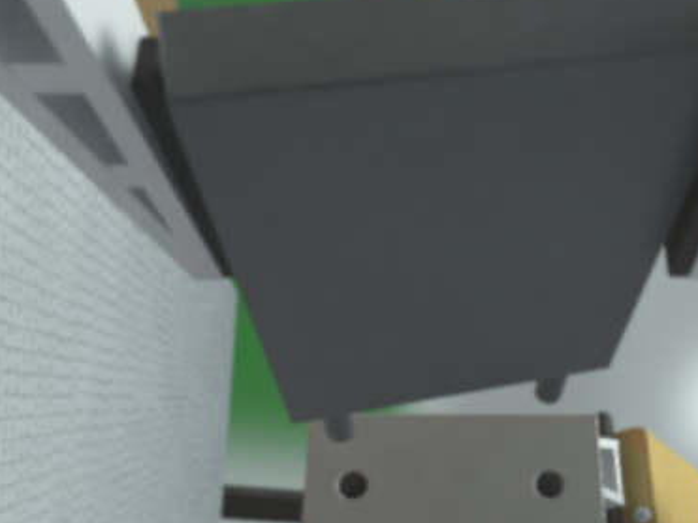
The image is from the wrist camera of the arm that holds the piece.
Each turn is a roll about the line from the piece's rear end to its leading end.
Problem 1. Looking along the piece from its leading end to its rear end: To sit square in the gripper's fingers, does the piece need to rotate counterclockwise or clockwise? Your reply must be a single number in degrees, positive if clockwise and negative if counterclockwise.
-12
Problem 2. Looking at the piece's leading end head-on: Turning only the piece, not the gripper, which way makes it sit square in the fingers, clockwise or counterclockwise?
Counterclockwise
